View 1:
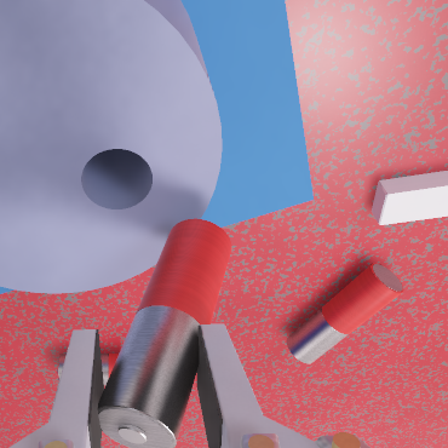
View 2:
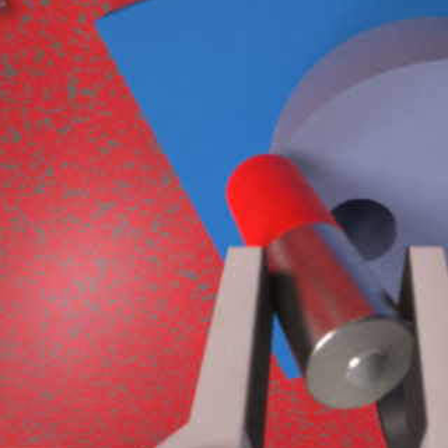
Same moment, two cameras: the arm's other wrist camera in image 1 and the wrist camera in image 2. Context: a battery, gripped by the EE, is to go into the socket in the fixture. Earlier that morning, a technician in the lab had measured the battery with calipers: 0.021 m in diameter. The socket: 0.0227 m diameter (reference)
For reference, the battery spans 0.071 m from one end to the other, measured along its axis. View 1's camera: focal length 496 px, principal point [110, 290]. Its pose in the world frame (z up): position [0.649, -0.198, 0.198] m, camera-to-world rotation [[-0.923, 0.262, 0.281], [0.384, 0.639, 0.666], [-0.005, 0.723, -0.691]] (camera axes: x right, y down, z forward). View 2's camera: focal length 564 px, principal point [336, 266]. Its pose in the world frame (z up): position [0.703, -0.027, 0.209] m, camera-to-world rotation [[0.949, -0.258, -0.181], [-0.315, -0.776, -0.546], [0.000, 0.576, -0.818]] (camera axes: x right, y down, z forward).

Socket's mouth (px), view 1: [116, 180]
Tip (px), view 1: [199, 243]
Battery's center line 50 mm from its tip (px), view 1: [156, 365]
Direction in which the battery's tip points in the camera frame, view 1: [0.34, -0.71, 0.62]
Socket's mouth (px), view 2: [359, 231]
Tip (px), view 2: [265, 190]
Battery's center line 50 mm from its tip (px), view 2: [326, 298]
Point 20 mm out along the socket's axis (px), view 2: [362, 270]
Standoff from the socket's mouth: 0.0102 m
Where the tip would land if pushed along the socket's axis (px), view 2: [269, 173]
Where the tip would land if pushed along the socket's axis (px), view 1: [196, 223]

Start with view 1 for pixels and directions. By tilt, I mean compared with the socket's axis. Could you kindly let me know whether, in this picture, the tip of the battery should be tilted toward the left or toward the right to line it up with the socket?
The tip should be tilted toward the left.

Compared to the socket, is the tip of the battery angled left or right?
Right.

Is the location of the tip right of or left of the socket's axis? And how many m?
Right, 0.0244 m

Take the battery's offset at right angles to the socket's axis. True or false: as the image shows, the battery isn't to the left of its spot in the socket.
True

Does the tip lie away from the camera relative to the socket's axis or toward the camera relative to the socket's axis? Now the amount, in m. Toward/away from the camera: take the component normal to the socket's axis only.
Away, 0.0213 m

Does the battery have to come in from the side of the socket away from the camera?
Yes

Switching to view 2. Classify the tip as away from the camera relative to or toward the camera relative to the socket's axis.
Toward

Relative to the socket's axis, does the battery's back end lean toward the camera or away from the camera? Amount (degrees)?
Toward, 2 degrees
